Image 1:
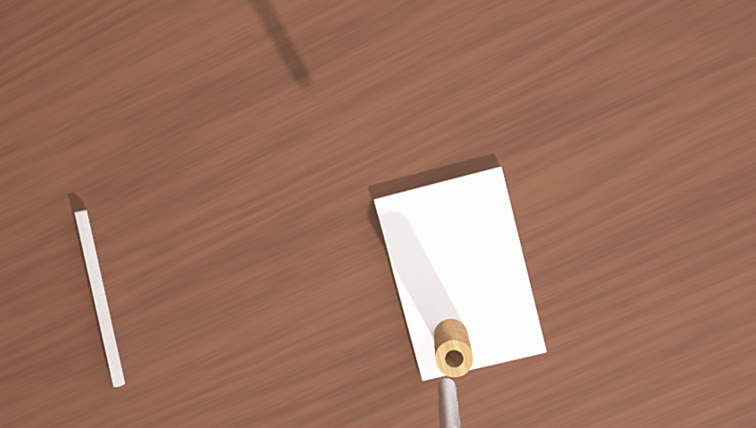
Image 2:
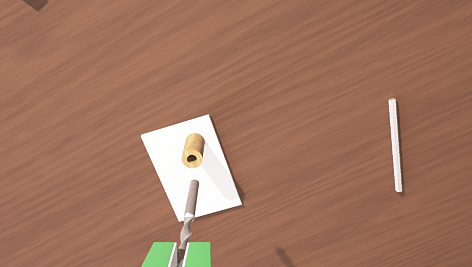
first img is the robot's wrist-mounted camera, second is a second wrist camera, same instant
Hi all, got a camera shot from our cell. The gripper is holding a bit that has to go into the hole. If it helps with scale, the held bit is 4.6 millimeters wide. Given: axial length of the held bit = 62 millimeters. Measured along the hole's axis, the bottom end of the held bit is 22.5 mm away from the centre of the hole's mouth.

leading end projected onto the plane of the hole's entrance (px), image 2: (198, 160)
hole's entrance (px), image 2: (191, 159)
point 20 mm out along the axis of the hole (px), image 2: (188, 178)
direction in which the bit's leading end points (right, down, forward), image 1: [0.06, -0.14, 0.99]
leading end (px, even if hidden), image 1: (446, 386)
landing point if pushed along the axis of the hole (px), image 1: (443, 355)
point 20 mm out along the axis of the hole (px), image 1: (458, 386)
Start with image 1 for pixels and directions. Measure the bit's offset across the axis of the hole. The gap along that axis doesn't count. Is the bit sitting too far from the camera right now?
No
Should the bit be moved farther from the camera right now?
Yes
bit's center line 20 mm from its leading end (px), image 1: (449, 421)
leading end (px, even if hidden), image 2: (194, 183)
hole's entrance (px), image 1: (454, 358)
